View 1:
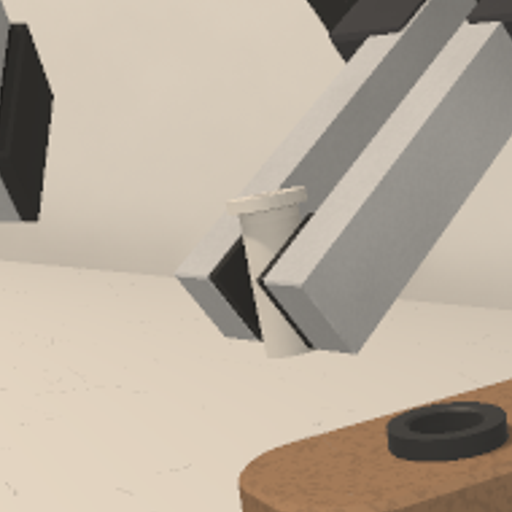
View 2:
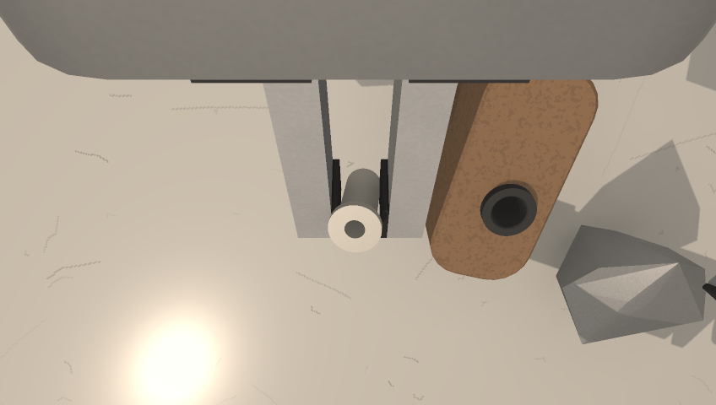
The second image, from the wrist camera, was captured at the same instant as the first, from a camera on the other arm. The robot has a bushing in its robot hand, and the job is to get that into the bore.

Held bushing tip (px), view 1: (295, 350)
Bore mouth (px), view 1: (445, 420)
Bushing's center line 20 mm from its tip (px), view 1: (270, 220)
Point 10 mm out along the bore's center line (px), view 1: (435, 342)
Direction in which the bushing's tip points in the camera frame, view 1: [0.19, 0.98, 0.01]
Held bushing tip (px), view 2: (363, 184)
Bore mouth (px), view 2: (509, 212)
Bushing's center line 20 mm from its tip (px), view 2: (356, 220)
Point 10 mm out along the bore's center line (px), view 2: (519, 230)
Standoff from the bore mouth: 2.4 mm
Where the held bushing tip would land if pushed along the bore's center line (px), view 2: (363, 180)
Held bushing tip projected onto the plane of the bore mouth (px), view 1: (298, 366)

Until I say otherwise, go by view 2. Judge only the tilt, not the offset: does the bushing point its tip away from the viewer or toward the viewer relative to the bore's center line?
Away

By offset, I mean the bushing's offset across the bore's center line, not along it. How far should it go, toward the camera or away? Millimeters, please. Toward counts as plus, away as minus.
-22.1 mm

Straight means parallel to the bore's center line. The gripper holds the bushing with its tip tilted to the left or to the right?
The tip is tilted to the right.

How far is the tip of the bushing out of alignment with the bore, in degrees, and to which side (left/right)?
5 degrees, right

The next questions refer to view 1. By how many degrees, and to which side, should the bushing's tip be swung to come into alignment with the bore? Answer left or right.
4 degrees, left
